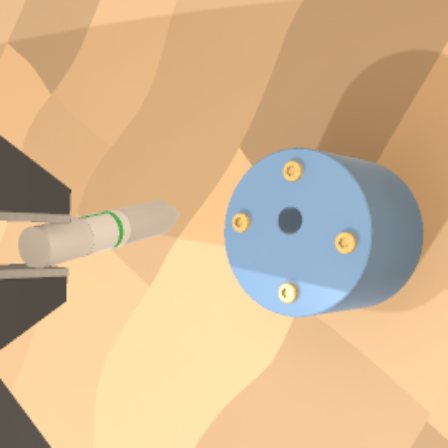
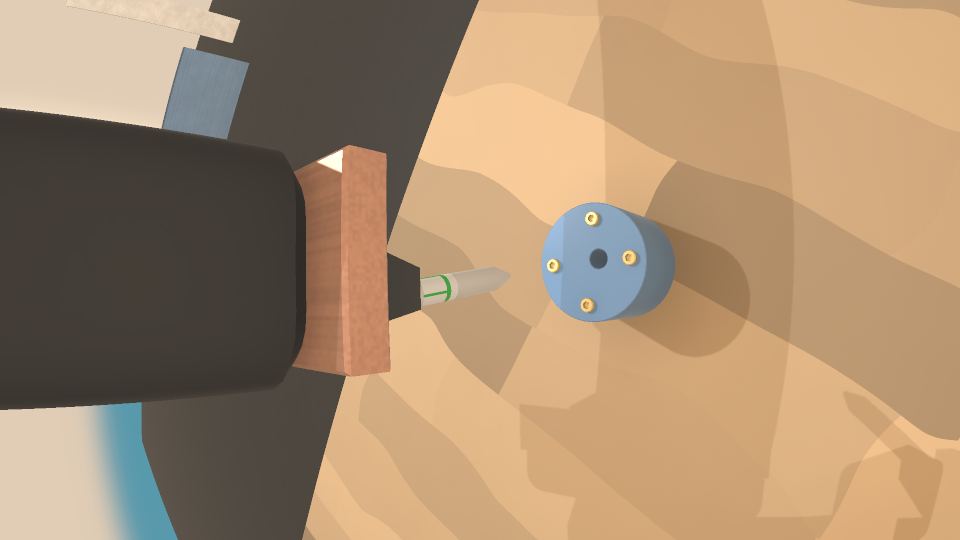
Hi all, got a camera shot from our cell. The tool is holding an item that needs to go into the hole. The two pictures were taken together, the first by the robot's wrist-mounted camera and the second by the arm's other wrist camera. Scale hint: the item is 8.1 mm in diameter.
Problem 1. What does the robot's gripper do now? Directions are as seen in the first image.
Swing the item's tail end 9.0° up in the image and 9.0° away from the camera, pivoting on its tip. Shift the item 9 mm away from the camera. Then push it straight in.
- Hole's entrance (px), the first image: (289, 220)
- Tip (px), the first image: (176, 213)
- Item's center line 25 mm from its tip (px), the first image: (115, 228)
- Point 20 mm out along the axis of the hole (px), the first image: (255, 218)
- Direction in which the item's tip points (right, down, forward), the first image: [0.53, -0.14, 0.84]
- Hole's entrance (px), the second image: (598, 258)
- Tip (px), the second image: (508, 275)
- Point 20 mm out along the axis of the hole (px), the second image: (577, 256)
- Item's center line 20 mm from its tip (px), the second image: (463, 284)
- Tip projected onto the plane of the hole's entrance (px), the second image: (599, 279)
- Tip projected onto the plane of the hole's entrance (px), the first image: (314, 221)
